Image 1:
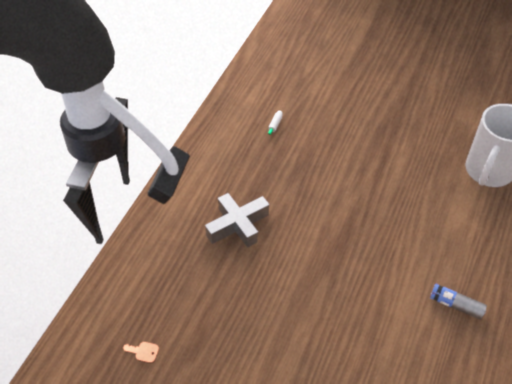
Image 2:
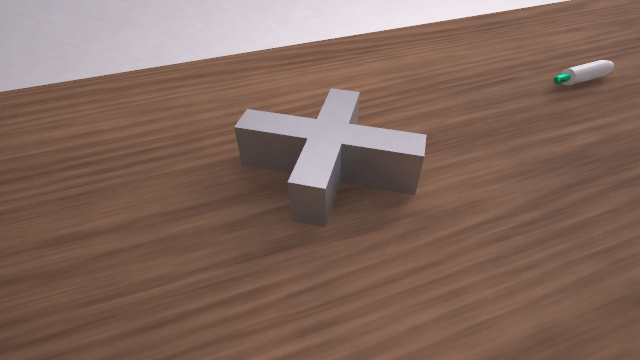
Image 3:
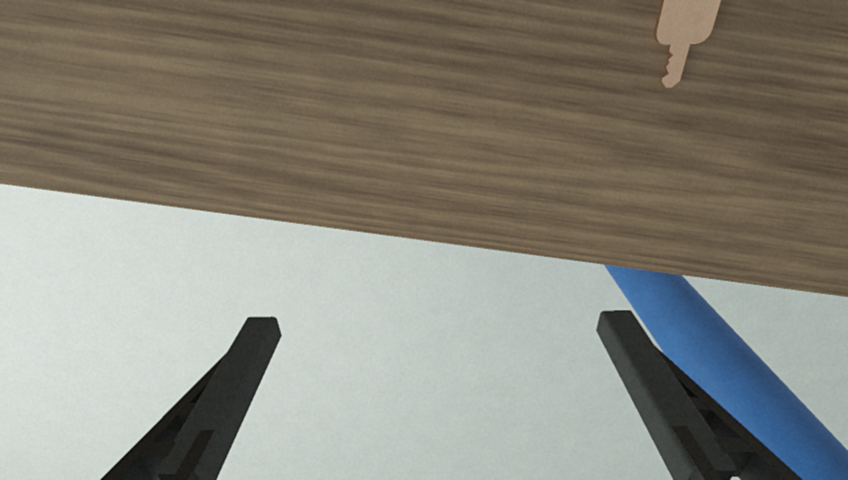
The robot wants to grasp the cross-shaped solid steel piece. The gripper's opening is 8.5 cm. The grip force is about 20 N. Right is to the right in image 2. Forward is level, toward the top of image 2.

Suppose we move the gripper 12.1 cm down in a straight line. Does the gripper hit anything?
No.
